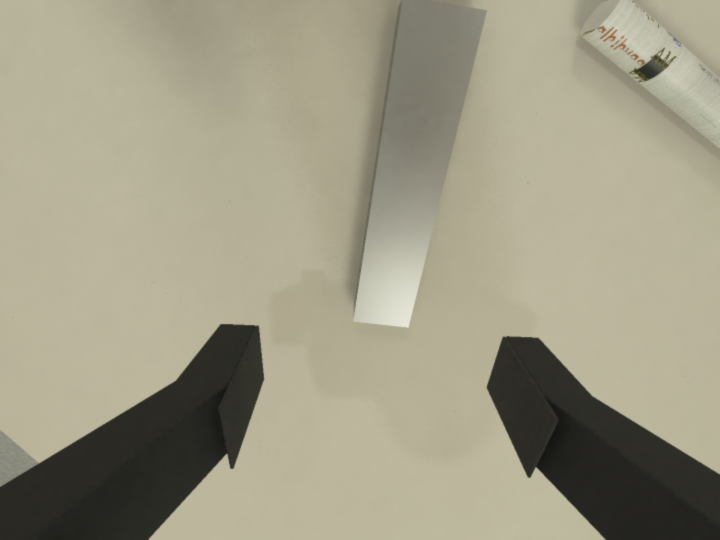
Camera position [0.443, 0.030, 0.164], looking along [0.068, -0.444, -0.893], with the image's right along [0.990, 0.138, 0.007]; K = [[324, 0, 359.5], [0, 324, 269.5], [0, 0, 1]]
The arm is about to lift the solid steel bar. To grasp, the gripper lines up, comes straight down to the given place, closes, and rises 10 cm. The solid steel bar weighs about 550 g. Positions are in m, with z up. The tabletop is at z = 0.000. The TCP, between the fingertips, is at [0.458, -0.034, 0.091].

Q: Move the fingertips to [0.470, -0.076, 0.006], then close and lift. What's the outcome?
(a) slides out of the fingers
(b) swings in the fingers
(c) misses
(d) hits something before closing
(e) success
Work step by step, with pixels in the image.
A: Open fingertips: [321, 311] and [436, 317]
Their height above the table: 0.006 m
Way in: clear.
The fingers overlap it by 0.010 m from their tips.
Width at the pads: 0.031 m
Once gripped, the pads press on it head-on.
Weight: about 550 g
Center of mass: [404, 194], 0.069 m horizontally from the middle of where it's gripped
That's more twist than the pads can resist.
Answer: b

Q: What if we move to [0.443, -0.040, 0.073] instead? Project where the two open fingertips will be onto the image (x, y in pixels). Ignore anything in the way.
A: [232, 326] and [427, 335]

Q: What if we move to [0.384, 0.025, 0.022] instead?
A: [115, 92] and [293, 104]
